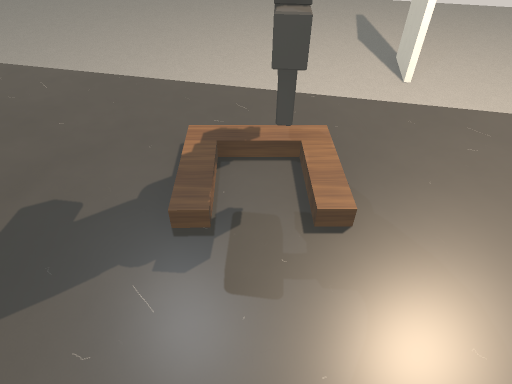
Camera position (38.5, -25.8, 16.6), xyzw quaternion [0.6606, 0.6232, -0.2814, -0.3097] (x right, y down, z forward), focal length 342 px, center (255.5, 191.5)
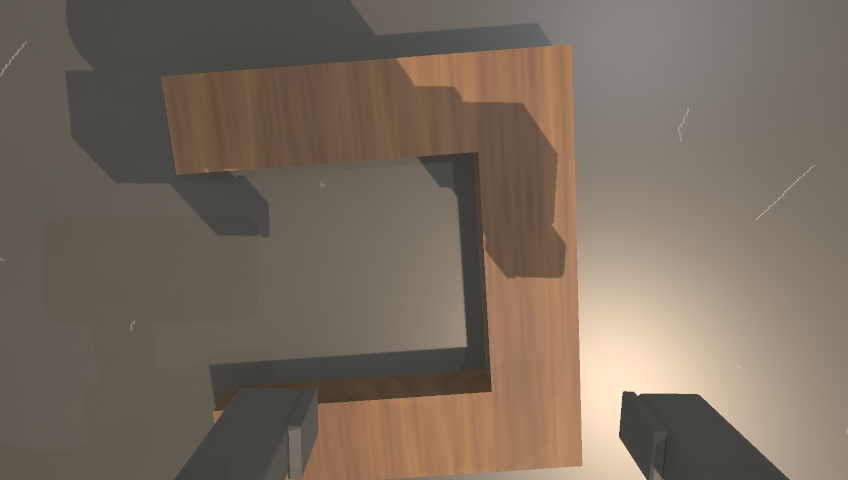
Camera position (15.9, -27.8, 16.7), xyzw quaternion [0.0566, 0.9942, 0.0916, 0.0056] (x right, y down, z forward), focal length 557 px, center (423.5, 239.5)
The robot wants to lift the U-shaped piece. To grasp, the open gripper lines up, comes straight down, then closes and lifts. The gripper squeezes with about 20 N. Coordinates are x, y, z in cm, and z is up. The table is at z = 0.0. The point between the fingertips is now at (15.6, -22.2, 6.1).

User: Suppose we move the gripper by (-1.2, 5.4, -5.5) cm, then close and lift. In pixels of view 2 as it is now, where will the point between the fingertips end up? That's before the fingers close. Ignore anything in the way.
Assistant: (509, 479)

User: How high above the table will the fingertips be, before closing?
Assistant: 0.6 cm

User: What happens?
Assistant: The fingers miss it, and close on air.

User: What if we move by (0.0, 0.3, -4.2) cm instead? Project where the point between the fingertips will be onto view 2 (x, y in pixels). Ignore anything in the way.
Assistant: (458, 347)

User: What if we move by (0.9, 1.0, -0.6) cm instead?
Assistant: (428, 447)
